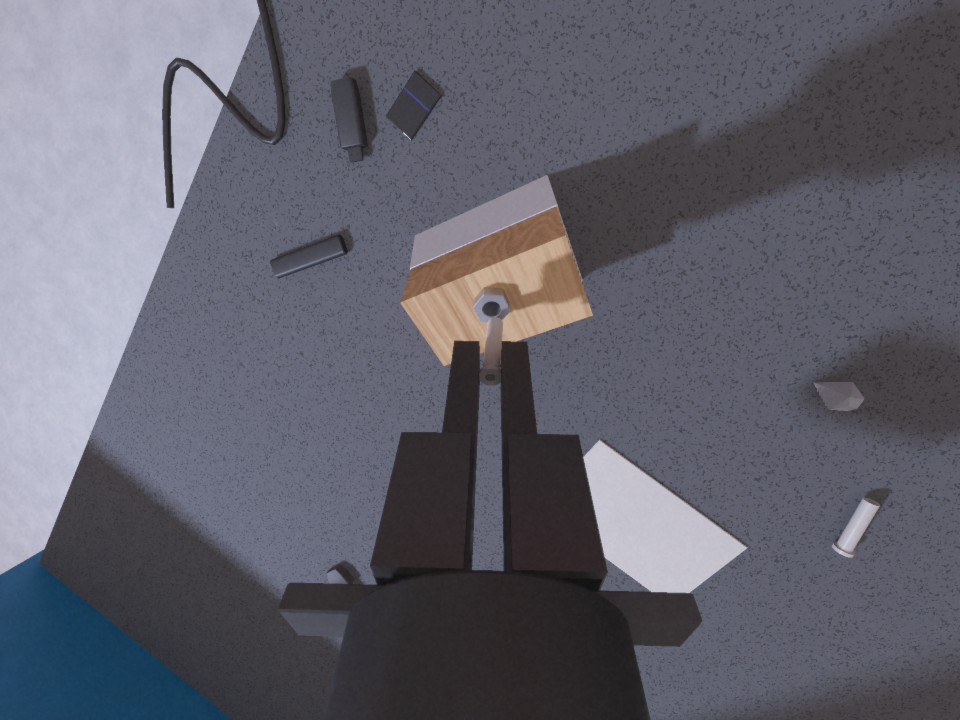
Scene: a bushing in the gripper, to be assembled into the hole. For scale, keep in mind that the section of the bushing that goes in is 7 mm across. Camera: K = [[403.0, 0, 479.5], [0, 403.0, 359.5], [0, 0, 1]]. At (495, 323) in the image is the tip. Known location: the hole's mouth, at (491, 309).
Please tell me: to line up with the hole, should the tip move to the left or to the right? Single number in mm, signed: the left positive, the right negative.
1.6

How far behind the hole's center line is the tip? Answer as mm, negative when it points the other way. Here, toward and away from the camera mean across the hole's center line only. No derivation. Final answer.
4.9

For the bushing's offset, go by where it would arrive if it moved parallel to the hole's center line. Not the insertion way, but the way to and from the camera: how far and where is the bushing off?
4.9 mm too far from the camera

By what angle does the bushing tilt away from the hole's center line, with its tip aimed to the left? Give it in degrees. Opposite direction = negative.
-3

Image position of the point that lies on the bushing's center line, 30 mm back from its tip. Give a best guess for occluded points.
(491, 371)

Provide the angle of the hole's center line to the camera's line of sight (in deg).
34°

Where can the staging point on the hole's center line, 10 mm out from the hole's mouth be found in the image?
(491, 322)

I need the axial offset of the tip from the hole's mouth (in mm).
3.6 mm

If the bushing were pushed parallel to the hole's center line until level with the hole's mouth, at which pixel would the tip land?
(495, 318)

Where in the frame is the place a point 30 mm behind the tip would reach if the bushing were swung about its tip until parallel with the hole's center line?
(495, 368)
